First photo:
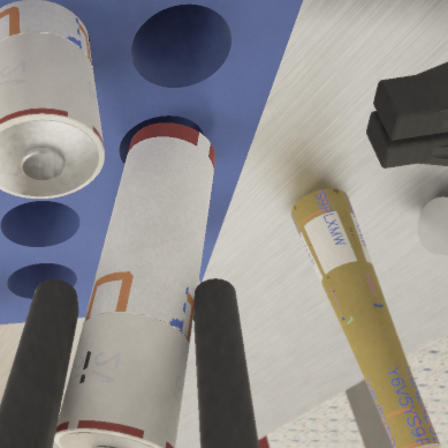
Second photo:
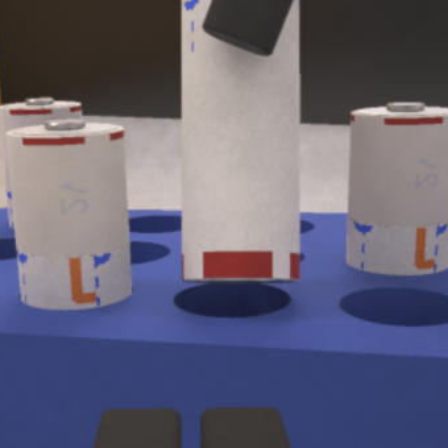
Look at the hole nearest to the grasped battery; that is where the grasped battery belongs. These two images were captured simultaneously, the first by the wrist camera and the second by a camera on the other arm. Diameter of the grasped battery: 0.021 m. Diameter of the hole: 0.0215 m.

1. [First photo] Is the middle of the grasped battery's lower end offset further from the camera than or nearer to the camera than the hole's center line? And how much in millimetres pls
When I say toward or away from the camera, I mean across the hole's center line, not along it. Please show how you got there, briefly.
The first photo: leading end at [172, 152], hole at [162, 147]
The second photo: leading end at [240, 282], hole at [231, 298]
Let g be the gap along the axis, d the offset away from the first photo's camera, and s the offset to the right in the first photo
s ≈ 2.2 mm
In the first photo it looks 1.9 mm out along the axis: 0.74 g + 0.67 d - 0.01 s = 1.9
In the second photo it looks 1.6 mm across the axis (right is positive): -0.99 d + 0.13 s = 1.6
Solving: g = 3.8 mm, d = -1.3 mm
Answer: 1.3 mm nearer
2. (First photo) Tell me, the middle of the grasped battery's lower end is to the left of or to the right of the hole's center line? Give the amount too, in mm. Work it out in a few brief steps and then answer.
Leading end at [172, 152], hole at [162, 147]
Gap along the axis ≈ 3.7 mm
Pushed straight in, it lands at [170, 141]
Its miss has a component of 8.9 px to the right
Scale that way ≈ 4.05 px/mm
Offset = 8.9 / 4.05 = 2.2 mm
Answer: 2.2 mm right
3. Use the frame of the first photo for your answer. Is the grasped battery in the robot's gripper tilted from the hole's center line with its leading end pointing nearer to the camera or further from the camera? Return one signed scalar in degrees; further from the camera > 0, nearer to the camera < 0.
3
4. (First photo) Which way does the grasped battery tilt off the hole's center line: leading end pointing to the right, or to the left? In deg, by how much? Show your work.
Leading end at [172, 152]
50 mm back along its center line: [134, 344]
If it were straight, that would be at [217, 343]
The difference has a component of 81.1 px to the left
At about 5.2 px/mm, that's 81.1 / 5.2 = 15.6 mm
Its back end leans asin(15.6 / 50) = 18° that way, so its leading end points to the right
Answer: 18 deg right
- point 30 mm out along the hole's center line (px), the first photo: [184, 247]
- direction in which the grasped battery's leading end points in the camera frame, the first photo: [0.15, -0.78, 0.61]
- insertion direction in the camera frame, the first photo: [-0.17, -0.78, 0.61]
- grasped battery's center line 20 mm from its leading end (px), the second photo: [240, 170]
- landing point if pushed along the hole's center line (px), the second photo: [240, 301]
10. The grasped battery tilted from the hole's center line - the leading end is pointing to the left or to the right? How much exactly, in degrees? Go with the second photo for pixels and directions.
1 deg left
